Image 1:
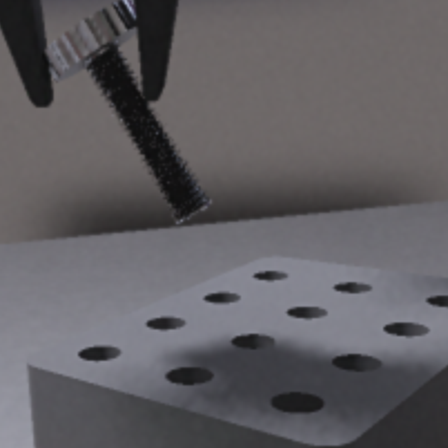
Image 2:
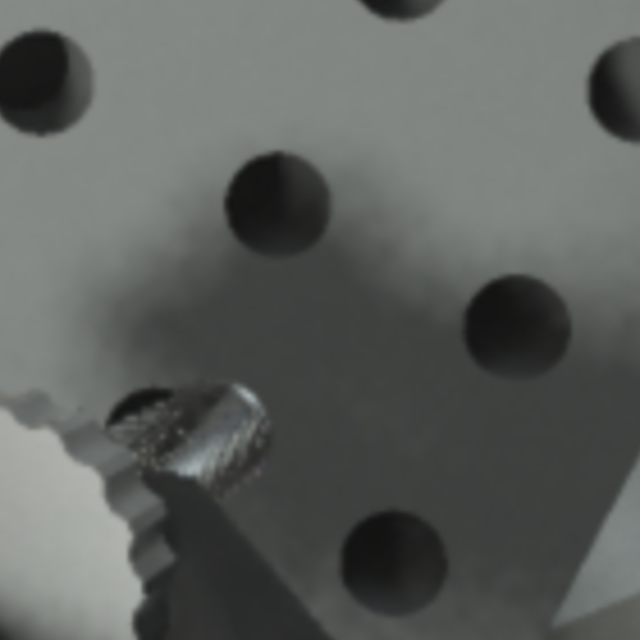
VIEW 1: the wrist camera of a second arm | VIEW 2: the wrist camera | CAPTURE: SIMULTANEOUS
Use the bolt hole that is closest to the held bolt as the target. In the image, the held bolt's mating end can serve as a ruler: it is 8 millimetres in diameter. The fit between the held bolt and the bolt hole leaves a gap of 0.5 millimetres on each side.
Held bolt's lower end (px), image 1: x=194, y=212
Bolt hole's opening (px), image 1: x=189, y=375
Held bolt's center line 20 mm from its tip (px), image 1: x=139, y=119
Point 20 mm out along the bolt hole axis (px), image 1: x=185, y=272
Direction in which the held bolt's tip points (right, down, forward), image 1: [0.52, 0.85, 0.10]
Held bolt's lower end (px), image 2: x=220, y=432
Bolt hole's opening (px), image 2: x=155, y=440
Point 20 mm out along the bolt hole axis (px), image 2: x=190, y=503
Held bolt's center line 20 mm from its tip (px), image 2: x=113, y=496
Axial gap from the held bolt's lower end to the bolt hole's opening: 29.5 mm
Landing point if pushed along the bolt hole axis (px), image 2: x=164, y=349
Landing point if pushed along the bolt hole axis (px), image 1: x=198, y=361
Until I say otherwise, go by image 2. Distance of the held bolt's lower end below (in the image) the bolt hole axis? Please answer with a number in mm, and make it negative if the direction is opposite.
-7.7
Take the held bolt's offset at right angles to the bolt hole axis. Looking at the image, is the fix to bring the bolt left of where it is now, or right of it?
The fix is to bring it left.
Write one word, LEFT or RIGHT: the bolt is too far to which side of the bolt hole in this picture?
RIGHT
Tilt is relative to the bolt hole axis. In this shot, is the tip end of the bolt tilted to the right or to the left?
It's tilted to the right.
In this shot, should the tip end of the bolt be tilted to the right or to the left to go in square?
It should be tilted to the left.
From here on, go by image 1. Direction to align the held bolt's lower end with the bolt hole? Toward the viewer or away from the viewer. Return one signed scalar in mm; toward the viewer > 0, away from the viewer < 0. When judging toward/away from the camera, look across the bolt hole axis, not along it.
+7.5
